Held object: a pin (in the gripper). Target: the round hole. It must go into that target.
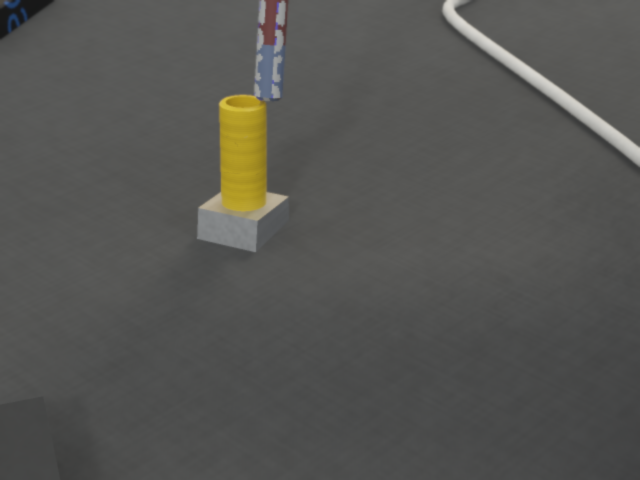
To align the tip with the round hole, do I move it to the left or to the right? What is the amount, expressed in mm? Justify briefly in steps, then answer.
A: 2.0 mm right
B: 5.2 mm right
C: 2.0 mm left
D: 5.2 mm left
Tip at [268, 99], round hole at [242, 102]
Gap along the axis ≈ 0.6 mm
Pushed straight in, it lands at [268, 102]
Its miss has a component of 25.2 px to the right
Scale that way ≈ 4.87 px/mm
Offset = 25.2 / 4.87 = 5.2 mm
Final answer: D
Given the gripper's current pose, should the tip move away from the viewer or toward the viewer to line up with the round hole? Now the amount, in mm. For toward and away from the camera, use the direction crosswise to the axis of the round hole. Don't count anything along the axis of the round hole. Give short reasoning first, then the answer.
Tip at [268, 99], round hole at [242, 102]
Gap along the axis ≈ 0.6 mm
Pushed straight in, it lands at [268, 102]
Its miss has a component of 0.7 px toward the viewer
Scale that way ≈ 1.59 px/mm
Offset = 0.7 / 1.59 = 0.4 mm
Final answer: Away, 0.4 mm
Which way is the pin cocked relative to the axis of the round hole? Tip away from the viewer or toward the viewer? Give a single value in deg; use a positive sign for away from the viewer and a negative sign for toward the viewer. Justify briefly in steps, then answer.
If it were straight, the pin would be seen about 71° from end-on
It's seen about 83° from end-on
Its rear end leans 83 - 71 = 12° away from the viewer, so its tip points toward the viewer
Final answer: -12
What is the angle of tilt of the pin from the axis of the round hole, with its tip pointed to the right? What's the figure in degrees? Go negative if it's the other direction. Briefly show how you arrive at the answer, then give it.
Tip at [268, 99]
10 mm back along its center line: [271, 50]
If it were straight, that would be at [267, 52]
The difference has a component of 3.2 px to the right
At about 4.94 px/mm, that's 3.2 / 4.94 = 0.6 mm
Its rear end leans asin(0.6 / 10) = 3° that way, so its tip points to the left
Final answer: -3
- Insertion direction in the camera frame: [-0.02, 0.90, 0.43]
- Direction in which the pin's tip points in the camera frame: [-0.07, 0.97, 0.23]
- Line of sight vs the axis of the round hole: 71°
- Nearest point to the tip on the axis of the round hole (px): [242, 99]
